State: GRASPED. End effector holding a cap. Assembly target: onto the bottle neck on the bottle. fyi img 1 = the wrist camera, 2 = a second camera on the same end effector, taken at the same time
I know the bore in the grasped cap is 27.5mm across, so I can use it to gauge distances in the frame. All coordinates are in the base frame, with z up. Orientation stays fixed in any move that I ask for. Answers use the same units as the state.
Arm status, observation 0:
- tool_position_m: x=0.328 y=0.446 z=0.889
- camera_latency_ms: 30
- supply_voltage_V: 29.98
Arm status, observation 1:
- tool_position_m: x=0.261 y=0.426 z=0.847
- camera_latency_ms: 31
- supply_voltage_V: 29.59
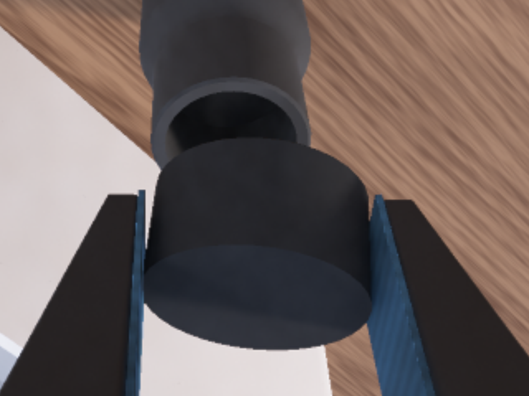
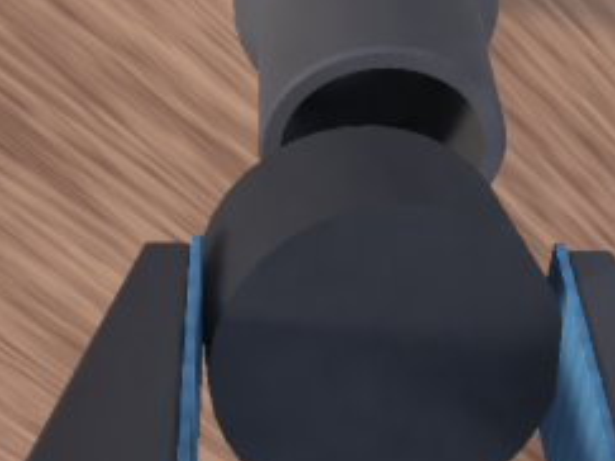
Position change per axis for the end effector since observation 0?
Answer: x=-0.067 y=-0.020 z=-0.042
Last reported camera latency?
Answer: 31 ms
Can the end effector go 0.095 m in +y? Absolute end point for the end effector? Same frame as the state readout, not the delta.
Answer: x=0.261 y=0.521 z=0.847
